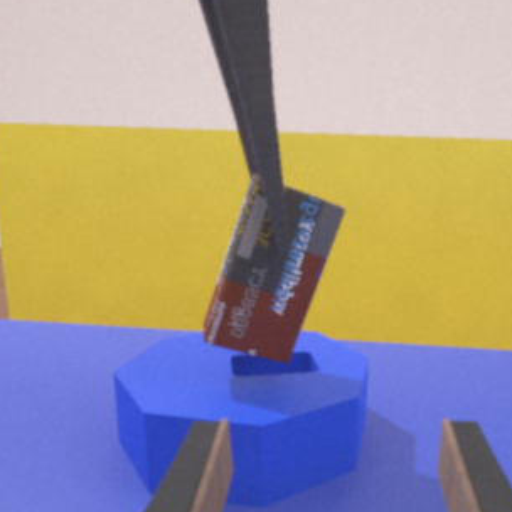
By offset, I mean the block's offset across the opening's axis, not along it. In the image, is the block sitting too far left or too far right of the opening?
Left
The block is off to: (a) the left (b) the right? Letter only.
a
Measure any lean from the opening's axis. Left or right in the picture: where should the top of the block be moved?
Left
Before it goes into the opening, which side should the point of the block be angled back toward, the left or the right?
It should be angled back toward the right.
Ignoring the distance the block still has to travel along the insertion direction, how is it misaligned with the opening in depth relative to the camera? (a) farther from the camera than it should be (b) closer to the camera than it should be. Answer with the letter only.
b
